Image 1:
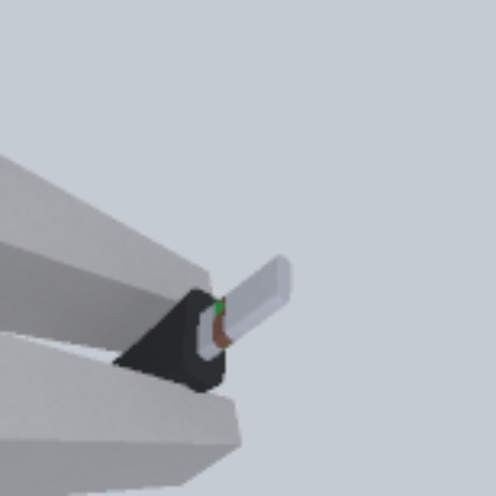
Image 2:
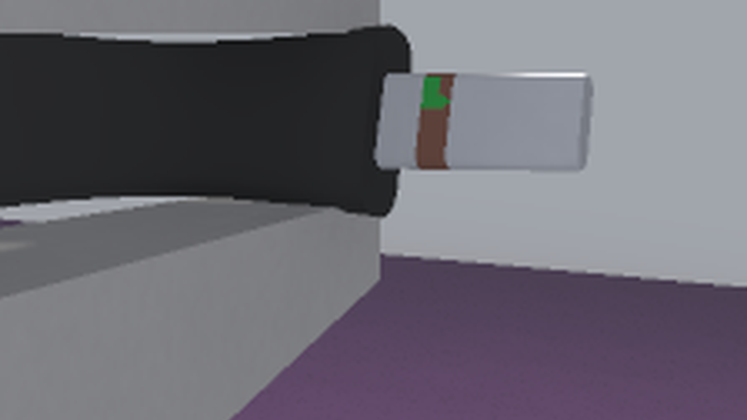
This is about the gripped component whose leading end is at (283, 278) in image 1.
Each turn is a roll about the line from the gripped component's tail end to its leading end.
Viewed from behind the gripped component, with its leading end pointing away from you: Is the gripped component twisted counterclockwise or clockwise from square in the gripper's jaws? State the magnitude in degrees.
16° counterclockwise
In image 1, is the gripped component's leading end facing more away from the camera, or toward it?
Toward
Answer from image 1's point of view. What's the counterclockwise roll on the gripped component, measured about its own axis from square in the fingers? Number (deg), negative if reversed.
-16
